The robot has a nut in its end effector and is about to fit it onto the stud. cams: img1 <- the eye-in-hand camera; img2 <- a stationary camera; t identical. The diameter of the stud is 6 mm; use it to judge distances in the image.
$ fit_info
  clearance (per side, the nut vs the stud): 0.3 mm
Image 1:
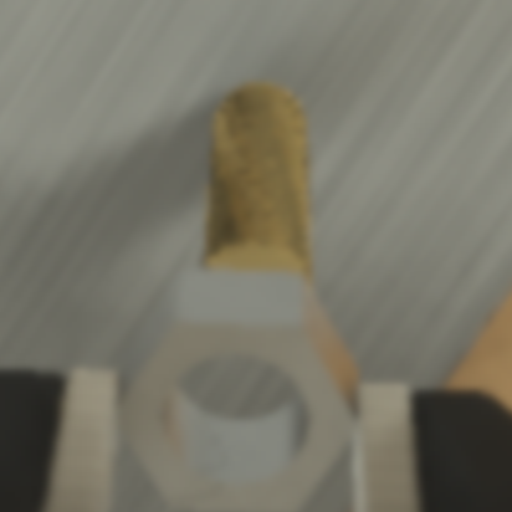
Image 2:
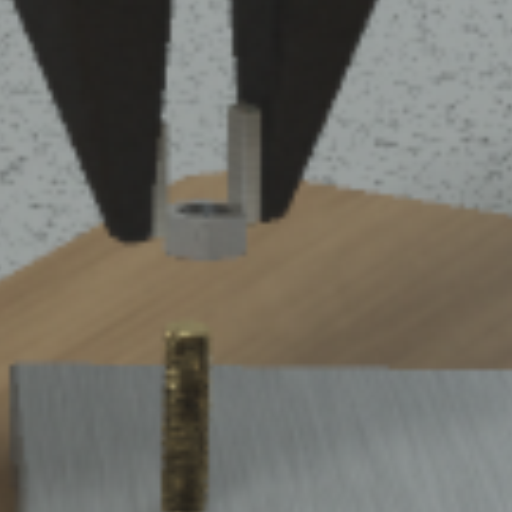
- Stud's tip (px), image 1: [256, 296]
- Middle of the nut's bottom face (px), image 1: [239, 359]
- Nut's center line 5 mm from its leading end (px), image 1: [235, 418]
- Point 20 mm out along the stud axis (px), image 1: [251, 509]
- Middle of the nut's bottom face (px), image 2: [203, 250]
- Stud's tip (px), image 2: [188, 327]
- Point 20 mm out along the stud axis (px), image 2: [192, 171]
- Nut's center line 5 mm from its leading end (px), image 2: [204, 210]
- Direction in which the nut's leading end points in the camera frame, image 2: [0.02, 0.98, 0.18]
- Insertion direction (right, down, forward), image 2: [0.01, 0.97, 0.23]
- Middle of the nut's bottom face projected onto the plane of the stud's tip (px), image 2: [201, 331]
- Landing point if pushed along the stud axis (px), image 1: [242, 262]
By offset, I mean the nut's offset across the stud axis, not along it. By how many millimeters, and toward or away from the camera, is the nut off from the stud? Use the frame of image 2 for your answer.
1 mm toward the camera.
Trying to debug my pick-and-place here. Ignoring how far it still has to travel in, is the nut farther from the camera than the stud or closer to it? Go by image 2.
Closer
